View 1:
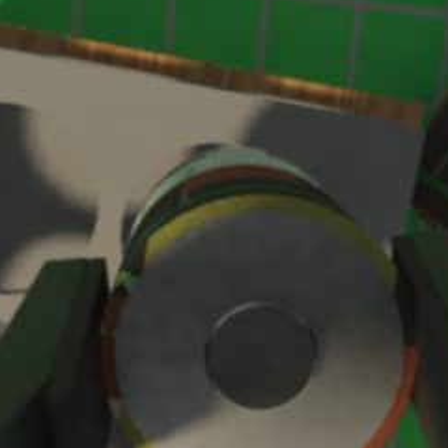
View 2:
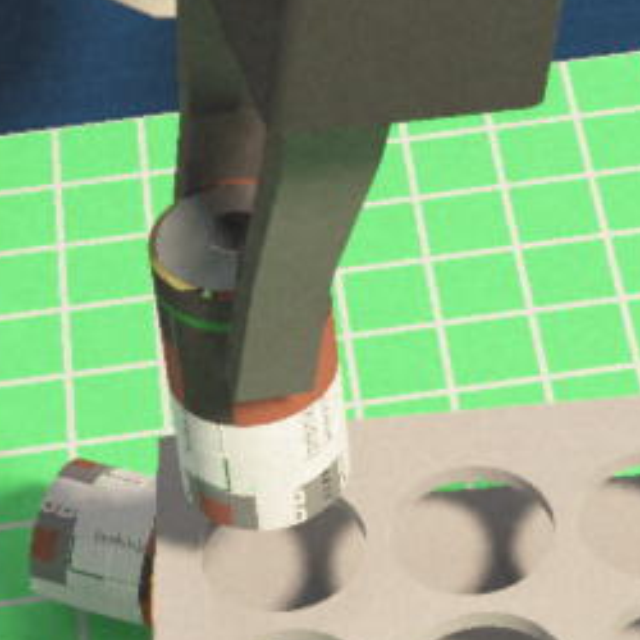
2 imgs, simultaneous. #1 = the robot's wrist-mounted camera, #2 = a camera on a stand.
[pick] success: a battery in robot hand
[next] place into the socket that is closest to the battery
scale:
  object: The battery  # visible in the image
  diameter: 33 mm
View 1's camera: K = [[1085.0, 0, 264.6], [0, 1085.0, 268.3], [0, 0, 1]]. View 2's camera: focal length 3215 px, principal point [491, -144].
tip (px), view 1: [236, 251]
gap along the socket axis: 18.9 mm

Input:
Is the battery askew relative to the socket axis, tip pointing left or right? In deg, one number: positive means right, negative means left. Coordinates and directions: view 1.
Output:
-2

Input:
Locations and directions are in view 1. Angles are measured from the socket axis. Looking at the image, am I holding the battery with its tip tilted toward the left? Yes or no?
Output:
Yes
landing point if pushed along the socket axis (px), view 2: [274, 533]
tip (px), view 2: [266, 469]
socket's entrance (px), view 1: [216, 238]

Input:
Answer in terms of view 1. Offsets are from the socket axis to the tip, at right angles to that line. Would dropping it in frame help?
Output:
Yes

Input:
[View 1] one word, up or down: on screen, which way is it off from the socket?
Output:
up
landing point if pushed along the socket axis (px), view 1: [236, 233]
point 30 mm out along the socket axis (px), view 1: [213, 270]
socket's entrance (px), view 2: [282, 545]
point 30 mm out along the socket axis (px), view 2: [269, 442]
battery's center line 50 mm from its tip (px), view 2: [241, 280]
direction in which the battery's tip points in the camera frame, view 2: [0.05, 0.82, 0.57]
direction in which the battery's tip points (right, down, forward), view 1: [-0.07, -0.19, 0.98]

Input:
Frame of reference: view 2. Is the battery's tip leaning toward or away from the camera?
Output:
It's leaning toward the camera.

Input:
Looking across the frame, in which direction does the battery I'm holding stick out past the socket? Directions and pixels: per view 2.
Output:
To the left.

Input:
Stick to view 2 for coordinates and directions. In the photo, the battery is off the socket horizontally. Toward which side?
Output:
The left side
